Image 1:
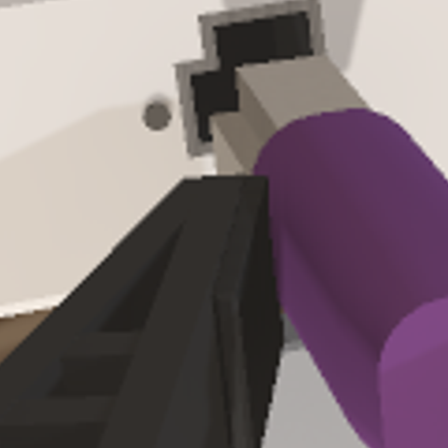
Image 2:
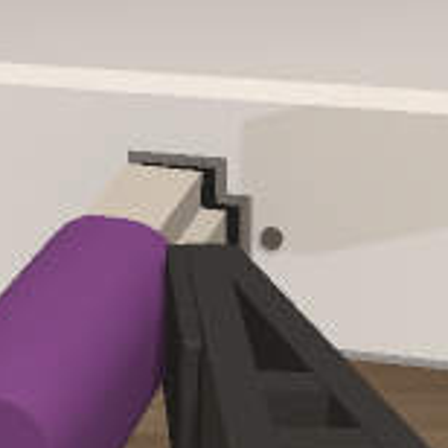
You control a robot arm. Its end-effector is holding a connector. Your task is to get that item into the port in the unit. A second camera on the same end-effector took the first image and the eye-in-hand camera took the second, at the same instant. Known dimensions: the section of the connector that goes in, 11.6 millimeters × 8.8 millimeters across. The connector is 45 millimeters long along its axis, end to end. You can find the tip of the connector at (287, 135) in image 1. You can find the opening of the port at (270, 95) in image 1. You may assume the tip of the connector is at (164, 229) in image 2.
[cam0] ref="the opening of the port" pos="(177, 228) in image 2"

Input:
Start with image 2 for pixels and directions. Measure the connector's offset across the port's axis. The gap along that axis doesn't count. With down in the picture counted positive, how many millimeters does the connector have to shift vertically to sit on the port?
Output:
1.6 mm
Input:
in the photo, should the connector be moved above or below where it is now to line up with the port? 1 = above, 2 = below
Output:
2
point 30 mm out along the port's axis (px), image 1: (372, 238)
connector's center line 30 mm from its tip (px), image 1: (395, 289)
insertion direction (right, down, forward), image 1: [-0.35, -0.36, 0.86]
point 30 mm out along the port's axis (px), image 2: (77, 371)
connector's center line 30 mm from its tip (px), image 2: (56, 377)
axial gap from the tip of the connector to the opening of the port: 0.0047 m
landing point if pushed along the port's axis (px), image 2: (177, 211)
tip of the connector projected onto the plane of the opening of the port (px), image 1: (274, 116)
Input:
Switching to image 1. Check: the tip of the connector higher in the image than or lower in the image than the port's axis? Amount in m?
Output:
lower, 0.0016 m
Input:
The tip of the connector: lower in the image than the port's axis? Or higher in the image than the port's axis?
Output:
lower
